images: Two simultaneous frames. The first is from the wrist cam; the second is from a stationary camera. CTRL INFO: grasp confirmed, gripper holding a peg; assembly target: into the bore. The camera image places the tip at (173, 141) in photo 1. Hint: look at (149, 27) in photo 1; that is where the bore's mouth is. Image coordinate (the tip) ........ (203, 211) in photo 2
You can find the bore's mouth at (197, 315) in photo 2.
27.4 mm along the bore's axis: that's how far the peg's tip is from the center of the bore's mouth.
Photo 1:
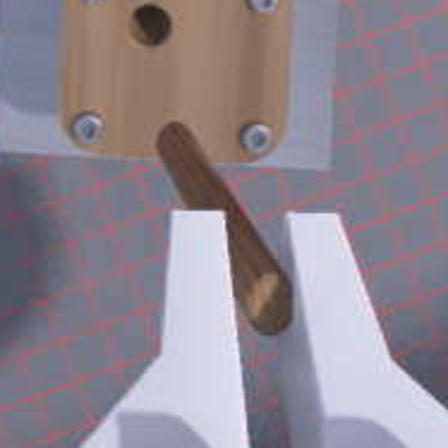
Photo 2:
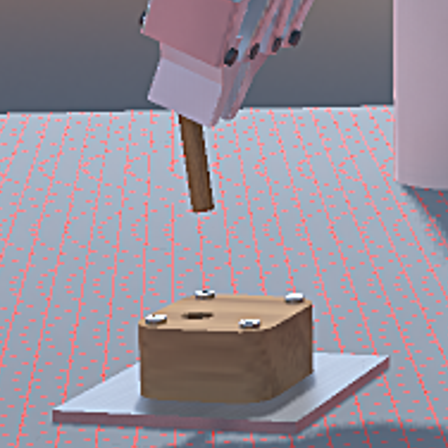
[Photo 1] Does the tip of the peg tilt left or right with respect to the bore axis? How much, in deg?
13° left
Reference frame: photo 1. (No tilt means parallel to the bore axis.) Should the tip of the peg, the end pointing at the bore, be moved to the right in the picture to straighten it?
Yes
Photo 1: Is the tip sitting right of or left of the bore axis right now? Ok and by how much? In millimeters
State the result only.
2.1 mm right
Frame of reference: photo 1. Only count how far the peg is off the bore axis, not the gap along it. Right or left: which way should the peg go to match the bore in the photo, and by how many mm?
Left, 2.1 mm
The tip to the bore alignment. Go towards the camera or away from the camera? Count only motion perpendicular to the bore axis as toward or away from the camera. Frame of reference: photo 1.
Towards
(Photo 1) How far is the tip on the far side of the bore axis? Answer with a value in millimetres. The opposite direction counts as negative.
+1.8
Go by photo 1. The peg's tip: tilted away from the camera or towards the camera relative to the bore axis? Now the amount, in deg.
10° away
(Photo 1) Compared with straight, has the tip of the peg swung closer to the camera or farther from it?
farther
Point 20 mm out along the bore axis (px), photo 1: (155, 98)
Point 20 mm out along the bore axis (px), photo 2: (195, 240)
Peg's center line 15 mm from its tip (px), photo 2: (195, 154)
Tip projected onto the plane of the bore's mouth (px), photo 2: (206, 313)
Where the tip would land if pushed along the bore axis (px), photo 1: (162, 36)
